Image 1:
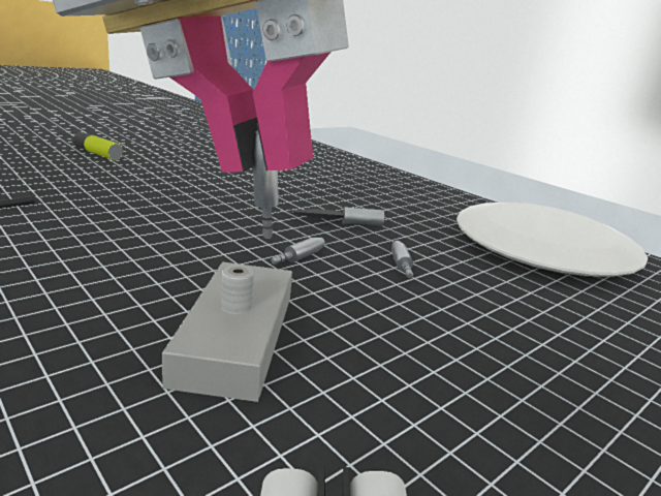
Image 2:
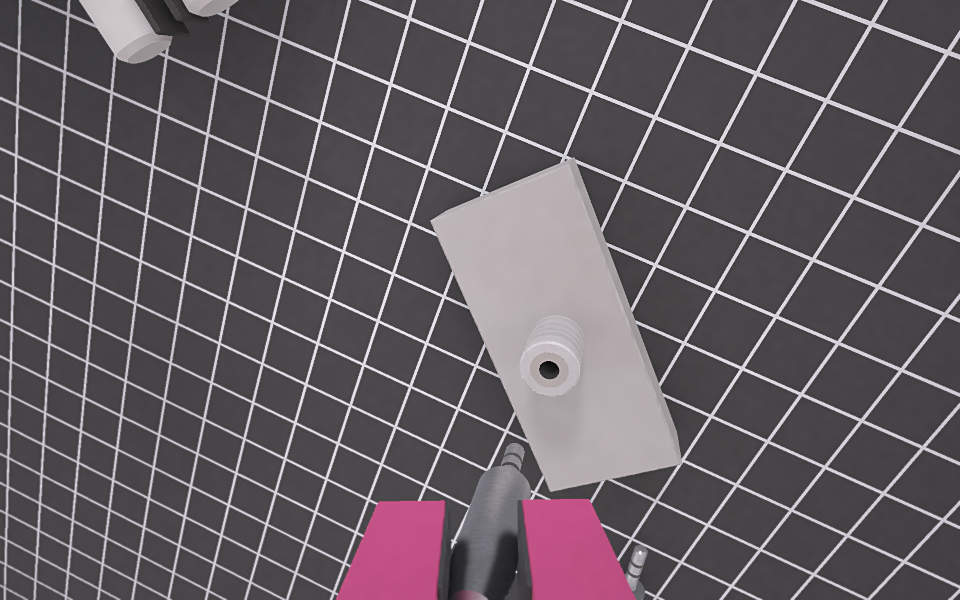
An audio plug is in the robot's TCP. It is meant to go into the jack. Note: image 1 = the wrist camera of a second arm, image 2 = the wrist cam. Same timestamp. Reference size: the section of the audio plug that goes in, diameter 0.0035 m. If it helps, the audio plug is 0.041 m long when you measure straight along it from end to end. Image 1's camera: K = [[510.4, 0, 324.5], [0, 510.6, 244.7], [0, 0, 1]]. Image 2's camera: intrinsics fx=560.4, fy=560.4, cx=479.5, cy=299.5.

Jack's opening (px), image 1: (238, 271)
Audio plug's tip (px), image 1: (267, 237)
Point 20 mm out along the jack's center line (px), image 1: (240, 221)
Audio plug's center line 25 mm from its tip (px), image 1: (265, 174)
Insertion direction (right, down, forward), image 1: [-0.10, 0.92, 0.38]
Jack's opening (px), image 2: (549, 370)
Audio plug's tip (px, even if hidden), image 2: (515, 450)
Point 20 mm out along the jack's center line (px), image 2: (535, 422)
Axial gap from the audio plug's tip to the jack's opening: 11.6 mm
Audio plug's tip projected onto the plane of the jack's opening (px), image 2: (525, 418)
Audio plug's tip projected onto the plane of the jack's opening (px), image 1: (266, 264)

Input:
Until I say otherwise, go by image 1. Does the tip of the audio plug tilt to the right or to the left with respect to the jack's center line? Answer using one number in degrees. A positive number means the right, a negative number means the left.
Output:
5

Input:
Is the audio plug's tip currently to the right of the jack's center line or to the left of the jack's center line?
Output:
Right

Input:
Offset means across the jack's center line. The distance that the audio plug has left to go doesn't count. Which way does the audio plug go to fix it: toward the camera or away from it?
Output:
Toward the camera, 7.0 mm.

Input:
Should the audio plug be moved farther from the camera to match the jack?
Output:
No

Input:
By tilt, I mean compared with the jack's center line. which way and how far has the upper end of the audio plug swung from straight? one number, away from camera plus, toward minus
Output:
-4°
